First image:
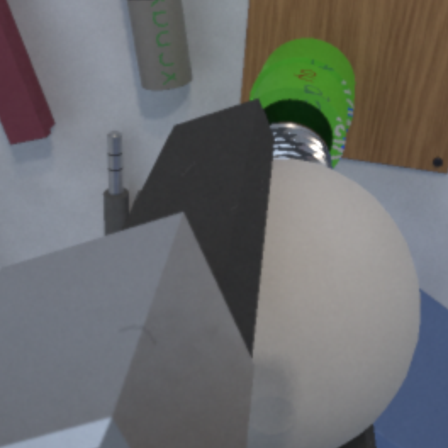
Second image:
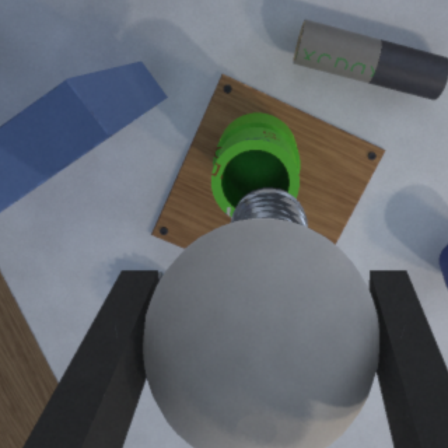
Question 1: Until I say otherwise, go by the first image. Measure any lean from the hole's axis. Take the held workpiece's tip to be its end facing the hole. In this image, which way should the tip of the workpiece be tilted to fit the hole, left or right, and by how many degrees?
Right, 6 degrees

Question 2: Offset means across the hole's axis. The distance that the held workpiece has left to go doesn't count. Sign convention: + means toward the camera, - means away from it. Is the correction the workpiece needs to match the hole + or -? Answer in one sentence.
The correction is -.

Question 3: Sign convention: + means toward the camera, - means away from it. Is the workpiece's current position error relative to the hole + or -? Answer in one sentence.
The error is +.
